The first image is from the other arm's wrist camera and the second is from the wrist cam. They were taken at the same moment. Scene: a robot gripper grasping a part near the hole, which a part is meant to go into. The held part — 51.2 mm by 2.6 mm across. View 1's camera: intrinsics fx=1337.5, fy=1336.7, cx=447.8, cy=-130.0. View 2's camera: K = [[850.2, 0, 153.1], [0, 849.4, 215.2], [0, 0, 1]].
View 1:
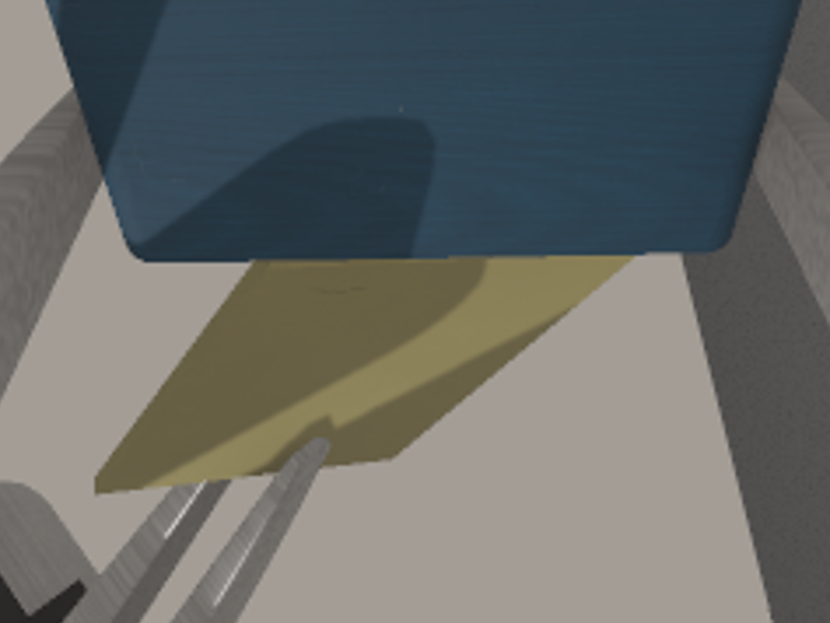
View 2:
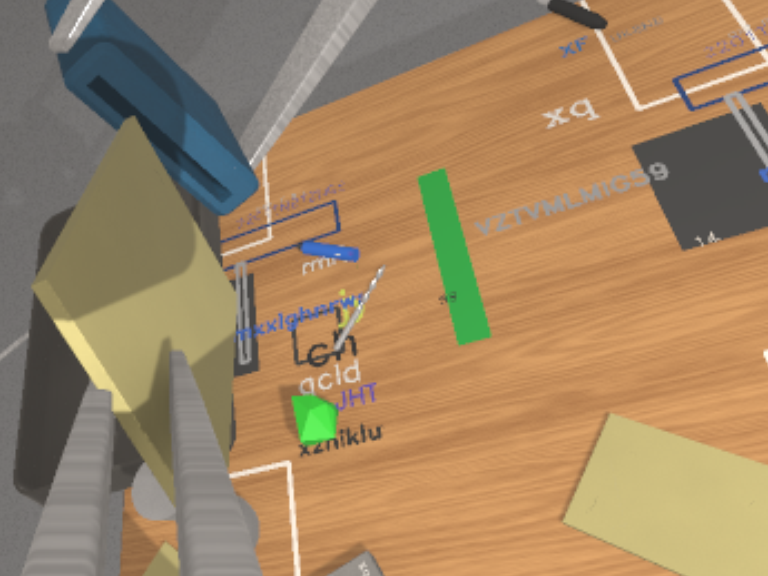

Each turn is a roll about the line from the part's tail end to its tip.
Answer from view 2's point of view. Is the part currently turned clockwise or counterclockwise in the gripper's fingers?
Counterclockwise
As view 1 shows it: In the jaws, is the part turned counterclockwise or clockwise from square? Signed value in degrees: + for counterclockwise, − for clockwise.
-29.8
